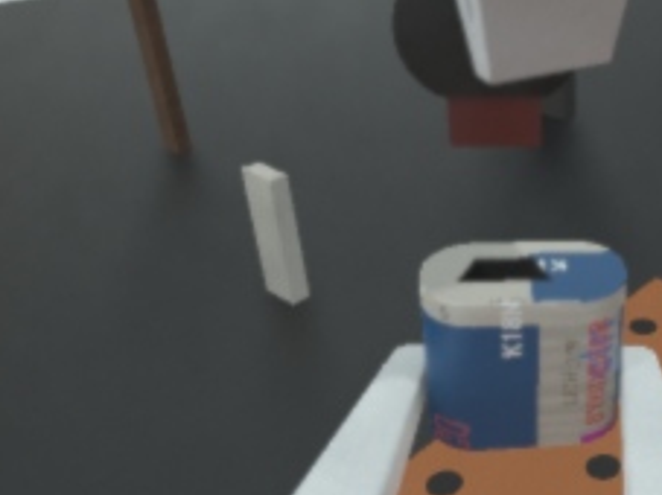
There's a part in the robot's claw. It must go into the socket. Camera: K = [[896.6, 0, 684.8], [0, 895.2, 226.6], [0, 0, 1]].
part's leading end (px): (496, 138)
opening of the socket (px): (504, 269)
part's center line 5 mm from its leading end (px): (495, 106)
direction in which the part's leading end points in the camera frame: [-0.07, 0.86, 0.51]
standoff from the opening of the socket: 0.0179 m
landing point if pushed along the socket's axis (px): (498, 248)

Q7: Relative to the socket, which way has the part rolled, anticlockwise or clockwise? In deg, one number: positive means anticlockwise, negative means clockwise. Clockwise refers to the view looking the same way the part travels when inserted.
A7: -2

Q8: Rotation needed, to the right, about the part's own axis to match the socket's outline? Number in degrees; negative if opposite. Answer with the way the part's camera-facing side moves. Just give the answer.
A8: 2

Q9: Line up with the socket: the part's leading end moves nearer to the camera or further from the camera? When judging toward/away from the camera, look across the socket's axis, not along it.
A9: nearer

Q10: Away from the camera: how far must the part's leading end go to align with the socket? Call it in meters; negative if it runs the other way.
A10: -0.0060
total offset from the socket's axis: 0.0060 m
